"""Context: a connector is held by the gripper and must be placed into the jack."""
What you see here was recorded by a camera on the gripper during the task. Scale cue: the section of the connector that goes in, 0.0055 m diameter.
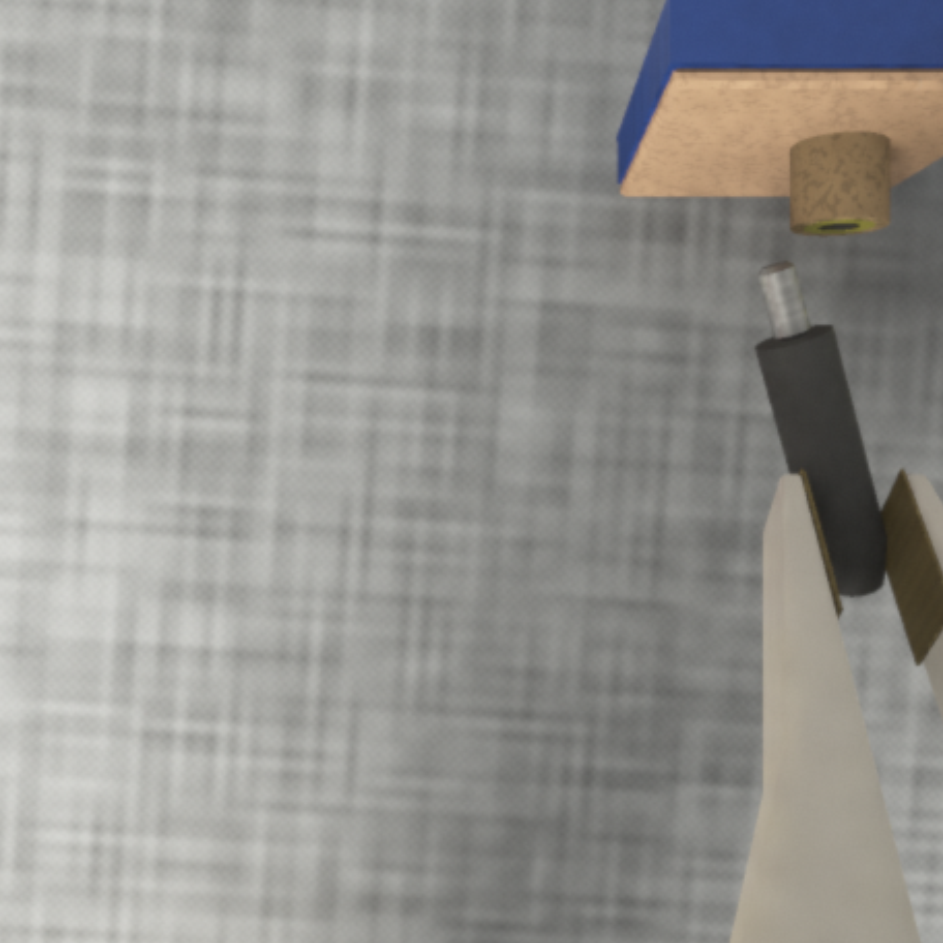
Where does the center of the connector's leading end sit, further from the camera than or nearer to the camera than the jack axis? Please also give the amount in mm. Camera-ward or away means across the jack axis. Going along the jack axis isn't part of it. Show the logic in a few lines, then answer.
Leading end at (774, 264), jack at (839, 226)
Gap along the axis ≈ 6.5 mm
Pushed straight in, it lands at (774, 220)
Its miss has a component of 11.0 px nearer to the camera
Scale that way ≈ 1.39 px/mm
Offset = 11.0 / 1.39 = 7.9 mm
Answer: 7.9 mm nearer

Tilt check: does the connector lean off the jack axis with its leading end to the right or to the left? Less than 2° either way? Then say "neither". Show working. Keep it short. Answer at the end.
Leading end at (774, 264)
50 mm back along its center line: (856, 573)
If it were straight, that would be at (773, 608)
The difference has a component of 83.9 px to the right
At about 6.95 px/mm, that's 83.9 / 6.95 = 12.1 mm
Its tail end leans asin(12.1 / 50) = 14° that way, so its leading end points to the left
Answer: Left

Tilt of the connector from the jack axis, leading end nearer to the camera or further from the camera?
Nearer
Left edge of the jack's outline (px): (818, 228)
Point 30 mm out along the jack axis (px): (838, 426)
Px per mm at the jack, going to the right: 7.1
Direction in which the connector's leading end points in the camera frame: [-0.31, -0.93, -0.21]
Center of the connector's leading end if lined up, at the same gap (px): (838, 270)
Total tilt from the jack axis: 21°
